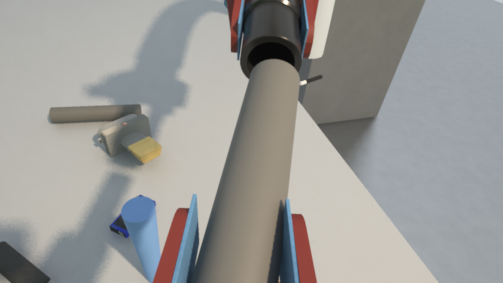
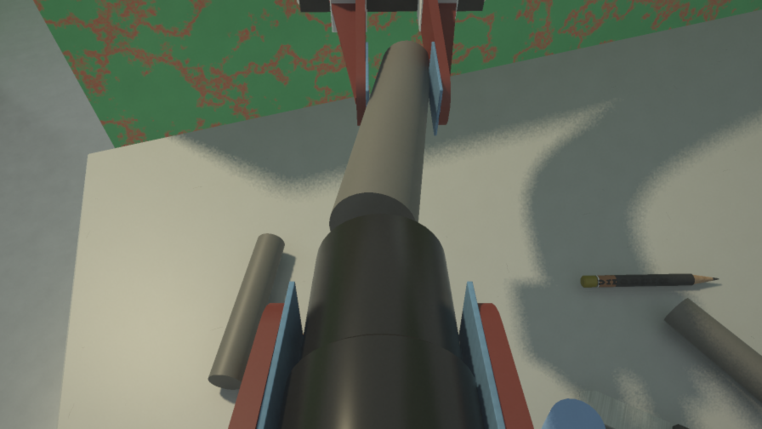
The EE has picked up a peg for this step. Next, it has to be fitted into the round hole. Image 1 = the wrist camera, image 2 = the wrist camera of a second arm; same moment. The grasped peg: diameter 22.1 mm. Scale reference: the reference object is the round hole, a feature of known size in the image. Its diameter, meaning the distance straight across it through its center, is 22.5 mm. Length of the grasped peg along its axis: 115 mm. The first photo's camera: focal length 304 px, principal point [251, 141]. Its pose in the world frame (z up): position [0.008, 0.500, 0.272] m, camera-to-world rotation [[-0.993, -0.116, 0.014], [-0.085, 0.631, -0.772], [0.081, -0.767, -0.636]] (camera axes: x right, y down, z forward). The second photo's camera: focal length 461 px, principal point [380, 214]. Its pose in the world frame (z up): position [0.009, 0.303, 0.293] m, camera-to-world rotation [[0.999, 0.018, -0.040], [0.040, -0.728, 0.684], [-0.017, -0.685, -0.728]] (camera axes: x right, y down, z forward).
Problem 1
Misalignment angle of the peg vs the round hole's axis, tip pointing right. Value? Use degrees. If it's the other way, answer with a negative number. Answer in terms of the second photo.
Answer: -7

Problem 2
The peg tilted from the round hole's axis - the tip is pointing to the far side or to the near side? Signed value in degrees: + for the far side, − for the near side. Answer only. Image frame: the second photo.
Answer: 1

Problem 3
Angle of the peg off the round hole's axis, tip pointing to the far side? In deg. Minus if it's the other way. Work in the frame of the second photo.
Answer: 1

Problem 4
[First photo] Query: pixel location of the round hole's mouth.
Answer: [270, 63]

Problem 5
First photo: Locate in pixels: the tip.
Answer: [274, 80]

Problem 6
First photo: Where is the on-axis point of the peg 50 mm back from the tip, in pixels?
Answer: [256, 171]

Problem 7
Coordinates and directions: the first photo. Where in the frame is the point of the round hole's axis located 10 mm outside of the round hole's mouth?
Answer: [270, 76]

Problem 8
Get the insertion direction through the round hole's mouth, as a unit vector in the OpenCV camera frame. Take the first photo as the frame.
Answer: [0.06, -0.76, 0.64]

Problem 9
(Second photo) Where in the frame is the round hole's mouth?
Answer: [381, 264]

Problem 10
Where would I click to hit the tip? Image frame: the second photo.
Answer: [373, 229]

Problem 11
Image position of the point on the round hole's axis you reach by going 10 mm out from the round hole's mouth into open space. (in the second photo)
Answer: [381, 236]

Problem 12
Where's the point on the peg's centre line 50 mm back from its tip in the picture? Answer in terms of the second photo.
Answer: [392, 134]

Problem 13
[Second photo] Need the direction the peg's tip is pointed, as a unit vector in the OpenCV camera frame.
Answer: [-0.12, 0.61, -0.79]

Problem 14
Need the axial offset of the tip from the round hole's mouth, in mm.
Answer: 12.8 mm

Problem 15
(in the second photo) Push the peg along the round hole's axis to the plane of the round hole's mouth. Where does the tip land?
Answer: [372, 264]

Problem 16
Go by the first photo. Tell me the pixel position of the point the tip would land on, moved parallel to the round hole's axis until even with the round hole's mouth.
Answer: [274, 63]
